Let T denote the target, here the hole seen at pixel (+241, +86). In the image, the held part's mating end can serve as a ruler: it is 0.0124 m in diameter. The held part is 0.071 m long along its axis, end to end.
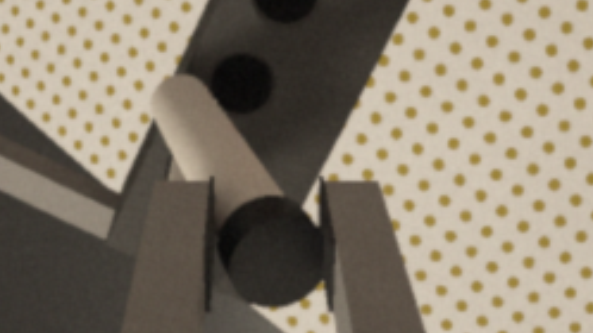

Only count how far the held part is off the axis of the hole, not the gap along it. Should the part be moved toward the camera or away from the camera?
toward the camera
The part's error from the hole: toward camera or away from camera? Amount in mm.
Away from camera, 3.8 mm.
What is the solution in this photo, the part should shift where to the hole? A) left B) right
B
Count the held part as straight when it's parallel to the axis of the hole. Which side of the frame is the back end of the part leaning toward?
Right
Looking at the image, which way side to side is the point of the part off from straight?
Left
